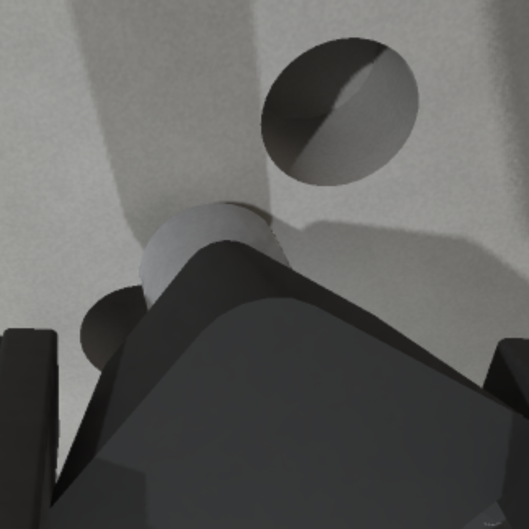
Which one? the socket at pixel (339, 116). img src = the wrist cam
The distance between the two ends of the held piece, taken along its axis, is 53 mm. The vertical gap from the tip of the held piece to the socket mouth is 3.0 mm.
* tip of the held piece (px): [208, 262]
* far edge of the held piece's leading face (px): [226, 310]
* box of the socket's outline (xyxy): [260, 37, 418, 186]
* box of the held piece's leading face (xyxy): [142, 203, 273, 315]
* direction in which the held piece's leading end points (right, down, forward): [-0.15, -0.63, 0.76]
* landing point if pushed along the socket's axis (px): [206, 252]
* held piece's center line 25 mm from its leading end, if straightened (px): [223, 357]

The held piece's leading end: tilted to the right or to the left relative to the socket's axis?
left

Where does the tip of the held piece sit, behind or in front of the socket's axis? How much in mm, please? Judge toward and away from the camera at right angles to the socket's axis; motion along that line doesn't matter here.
17 mm behind
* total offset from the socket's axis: 32 mm
